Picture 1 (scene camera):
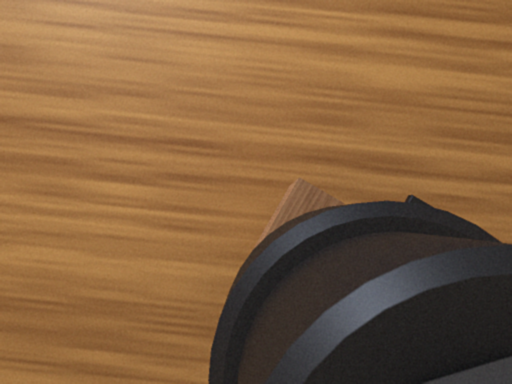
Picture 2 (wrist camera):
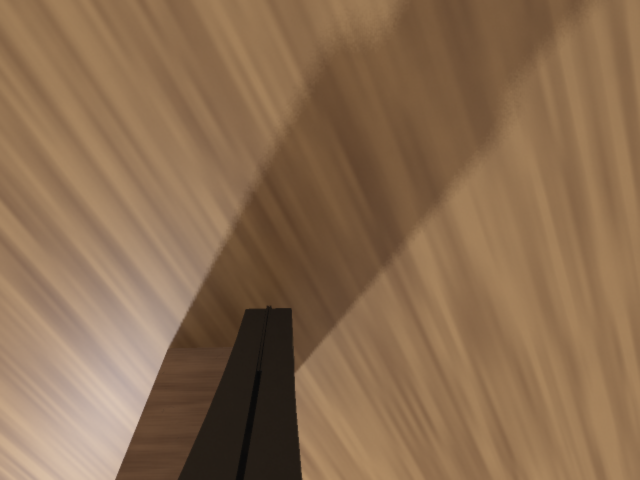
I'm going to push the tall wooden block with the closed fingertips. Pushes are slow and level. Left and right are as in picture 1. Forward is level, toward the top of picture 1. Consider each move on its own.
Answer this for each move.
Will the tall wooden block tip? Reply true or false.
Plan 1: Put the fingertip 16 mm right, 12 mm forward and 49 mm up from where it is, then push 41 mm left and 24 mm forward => true
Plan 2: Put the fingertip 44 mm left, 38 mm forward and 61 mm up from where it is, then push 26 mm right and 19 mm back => true
